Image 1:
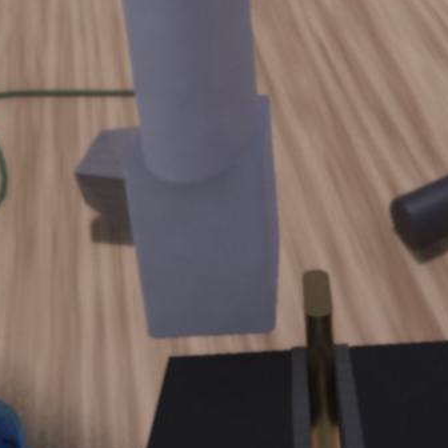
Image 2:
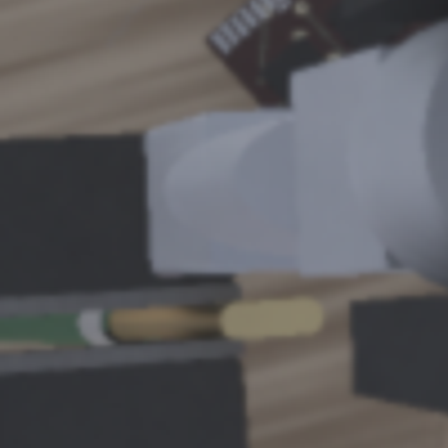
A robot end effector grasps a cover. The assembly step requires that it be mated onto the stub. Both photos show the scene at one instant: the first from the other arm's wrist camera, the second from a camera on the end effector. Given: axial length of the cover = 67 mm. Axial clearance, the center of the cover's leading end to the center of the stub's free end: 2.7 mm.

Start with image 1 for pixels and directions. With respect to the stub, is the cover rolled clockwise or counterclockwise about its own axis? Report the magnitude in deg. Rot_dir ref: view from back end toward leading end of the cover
2° clockwise

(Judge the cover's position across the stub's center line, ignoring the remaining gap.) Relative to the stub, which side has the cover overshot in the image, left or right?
Left

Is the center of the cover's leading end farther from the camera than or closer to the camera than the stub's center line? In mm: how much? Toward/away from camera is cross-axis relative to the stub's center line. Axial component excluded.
1.3 mm closer

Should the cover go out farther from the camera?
Yes

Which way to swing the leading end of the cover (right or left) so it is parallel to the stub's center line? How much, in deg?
1° left

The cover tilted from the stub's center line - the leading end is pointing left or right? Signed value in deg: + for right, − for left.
1

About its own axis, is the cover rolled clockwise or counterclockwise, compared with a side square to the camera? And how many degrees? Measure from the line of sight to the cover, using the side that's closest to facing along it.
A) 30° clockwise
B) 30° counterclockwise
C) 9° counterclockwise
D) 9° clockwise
D

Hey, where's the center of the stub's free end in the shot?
(317, 291)

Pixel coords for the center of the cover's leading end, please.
(220, 284)

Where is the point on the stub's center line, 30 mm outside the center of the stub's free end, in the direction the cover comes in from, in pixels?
(304, 8)

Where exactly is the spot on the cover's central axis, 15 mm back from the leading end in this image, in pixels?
(205, 147)

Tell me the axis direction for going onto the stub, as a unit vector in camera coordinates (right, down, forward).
[0.04, 0.93, 0.36]

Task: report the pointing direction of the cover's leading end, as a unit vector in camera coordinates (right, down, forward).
[0.05, 0.93, 0.36]

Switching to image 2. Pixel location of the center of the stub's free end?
(272, 318)

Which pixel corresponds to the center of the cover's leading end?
(253, 199)

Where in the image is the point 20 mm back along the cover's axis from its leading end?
(332, 185)

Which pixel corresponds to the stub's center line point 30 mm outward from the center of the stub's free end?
(396, 316)

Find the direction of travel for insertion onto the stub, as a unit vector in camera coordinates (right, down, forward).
[-0.35, -0.03, 0.94]

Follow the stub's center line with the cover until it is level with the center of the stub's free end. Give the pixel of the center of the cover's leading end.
(243, 201)

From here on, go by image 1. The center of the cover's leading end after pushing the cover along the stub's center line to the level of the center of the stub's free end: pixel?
(222, 306)
